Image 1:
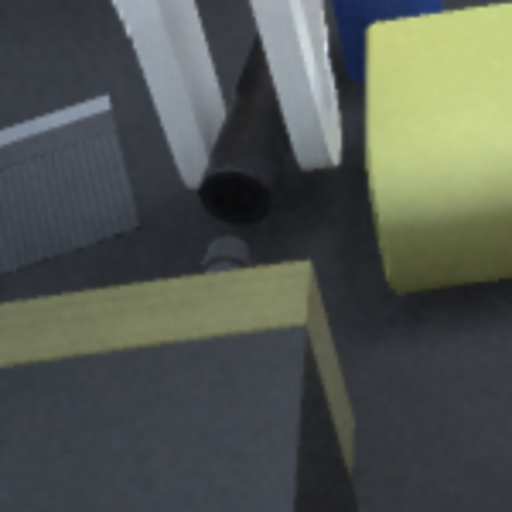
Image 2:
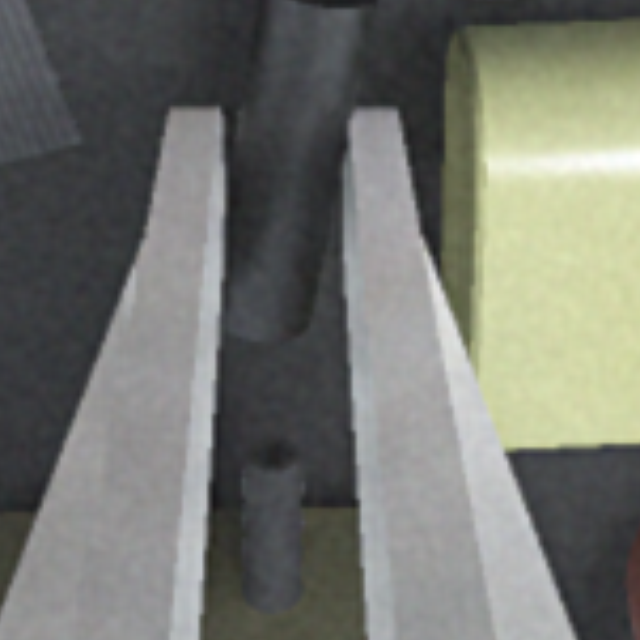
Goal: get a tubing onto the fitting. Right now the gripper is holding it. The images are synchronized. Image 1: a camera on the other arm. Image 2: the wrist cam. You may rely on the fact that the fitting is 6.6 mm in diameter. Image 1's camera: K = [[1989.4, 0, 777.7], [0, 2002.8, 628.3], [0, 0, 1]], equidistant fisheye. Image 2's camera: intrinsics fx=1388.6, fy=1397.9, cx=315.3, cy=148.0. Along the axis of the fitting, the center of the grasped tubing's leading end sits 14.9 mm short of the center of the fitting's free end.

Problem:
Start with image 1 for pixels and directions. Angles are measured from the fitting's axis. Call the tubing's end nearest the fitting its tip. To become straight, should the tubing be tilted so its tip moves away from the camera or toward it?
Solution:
It should be tilted so its tip moves toward the camera.

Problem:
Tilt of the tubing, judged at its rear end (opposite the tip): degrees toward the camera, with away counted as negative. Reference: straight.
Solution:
3°

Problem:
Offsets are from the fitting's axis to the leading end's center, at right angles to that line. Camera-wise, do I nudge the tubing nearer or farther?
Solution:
nearer

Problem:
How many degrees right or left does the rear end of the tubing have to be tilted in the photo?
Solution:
8° left.

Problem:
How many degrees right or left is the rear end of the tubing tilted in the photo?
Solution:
8° right.

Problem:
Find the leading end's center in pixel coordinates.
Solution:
[234, 198]

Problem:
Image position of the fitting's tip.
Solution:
[228, 251]

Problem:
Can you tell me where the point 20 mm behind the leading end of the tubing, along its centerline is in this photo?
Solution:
[267, 105]

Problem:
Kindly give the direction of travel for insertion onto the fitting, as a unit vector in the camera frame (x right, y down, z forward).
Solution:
[0.11, 0.79, -0.61]

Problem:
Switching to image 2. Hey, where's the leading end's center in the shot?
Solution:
[260, 313]

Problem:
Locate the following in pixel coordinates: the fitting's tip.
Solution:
[273, 454]

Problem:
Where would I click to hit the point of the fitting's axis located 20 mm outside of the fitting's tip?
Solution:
[274, 291]

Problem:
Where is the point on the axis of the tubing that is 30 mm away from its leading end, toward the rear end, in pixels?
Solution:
[311, 36]

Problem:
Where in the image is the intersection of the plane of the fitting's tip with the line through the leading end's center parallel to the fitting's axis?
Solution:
[259, 430]

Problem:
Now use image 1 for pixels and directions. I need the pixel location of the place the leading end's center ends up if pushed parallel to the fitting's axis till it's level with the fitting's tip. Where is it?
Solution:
[224, 273]
